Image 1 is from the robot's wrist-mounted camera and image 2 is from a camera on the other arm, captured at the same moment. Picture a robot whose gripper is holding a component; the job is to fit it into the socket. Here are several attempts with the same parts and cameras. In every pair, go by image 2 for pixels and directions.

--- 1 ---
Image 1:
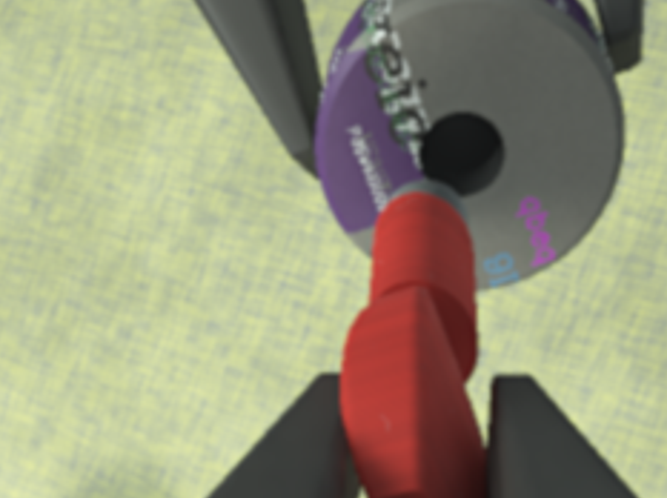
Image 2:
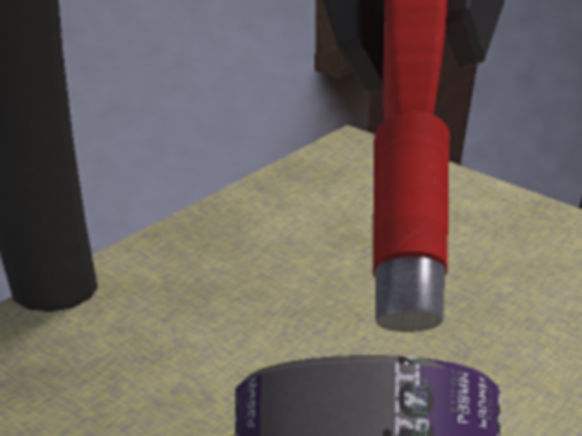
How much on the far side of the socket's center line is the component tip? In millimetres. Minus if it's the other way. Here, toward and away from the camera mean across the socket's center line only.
2
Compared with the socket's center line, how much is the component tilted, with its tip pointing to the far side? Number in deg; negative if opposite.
-0.7
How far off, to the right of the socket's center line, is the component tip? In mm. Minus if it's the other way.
6
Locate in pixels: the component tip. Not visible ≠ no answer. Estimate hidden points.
(409, 322)
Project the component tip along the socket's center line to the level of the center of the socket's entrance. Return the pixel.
(408, 389)

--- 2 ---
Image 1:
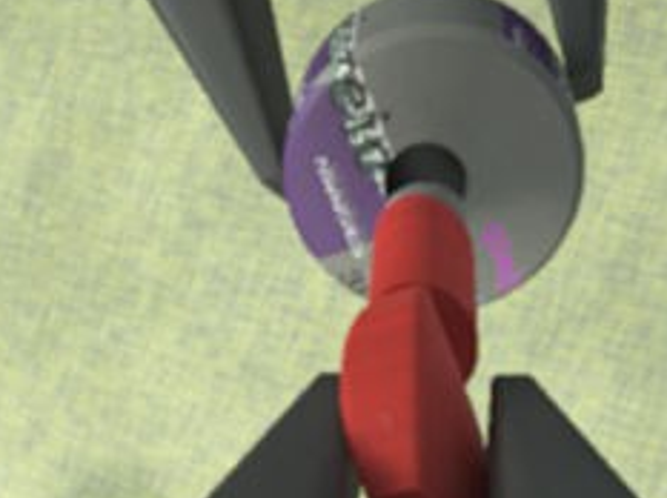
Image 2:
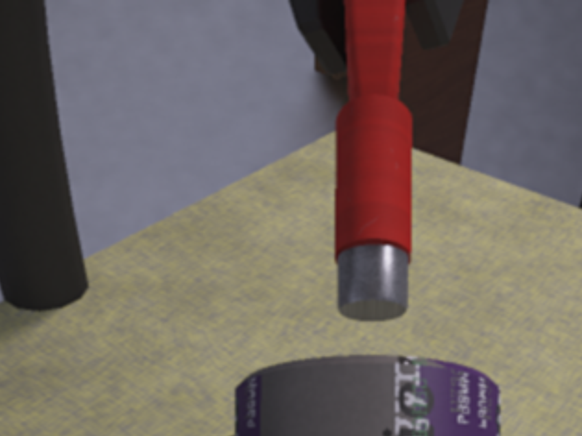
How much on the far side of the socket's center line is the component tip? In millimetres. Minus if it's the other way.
0
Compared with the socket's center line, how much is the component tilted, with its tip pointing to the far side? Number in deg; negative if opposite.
0.0
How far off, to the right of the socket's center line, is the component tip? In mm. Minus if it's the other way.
0
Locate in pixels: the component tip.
(372, 311)
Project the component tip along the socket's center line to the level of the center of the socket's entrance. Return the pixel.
(372, 386)

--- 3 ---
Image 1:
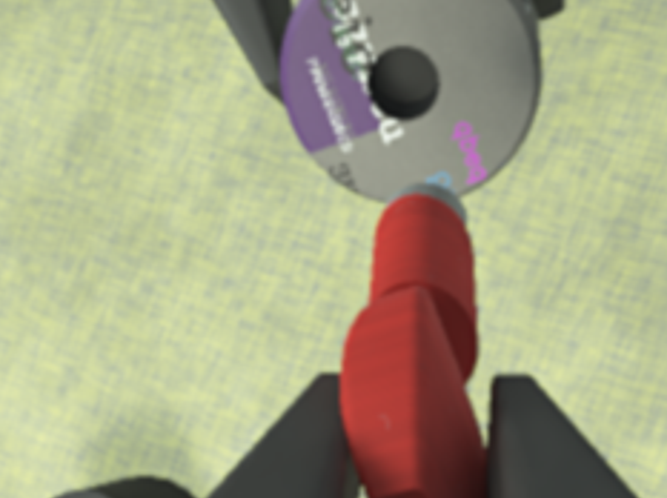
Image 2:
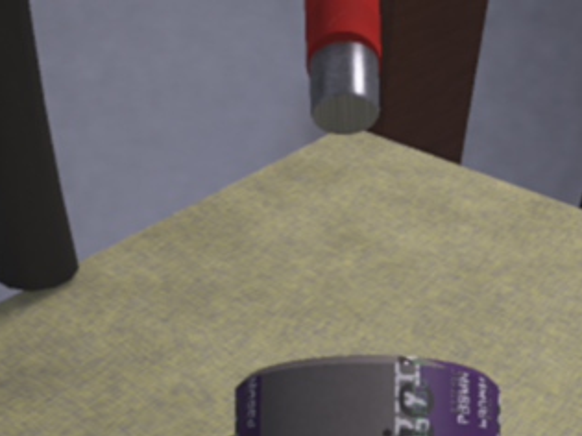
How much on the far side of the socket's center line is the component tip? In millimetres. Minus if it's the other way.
3
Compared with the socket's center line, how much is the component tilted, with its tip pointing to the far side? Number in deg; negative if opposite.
-0.9
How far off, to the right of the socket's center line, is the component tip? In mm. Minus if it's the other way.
-5
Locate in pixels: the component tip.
(344, 115)
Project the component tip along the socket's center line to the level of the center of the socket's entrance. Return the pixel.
(343, 391)
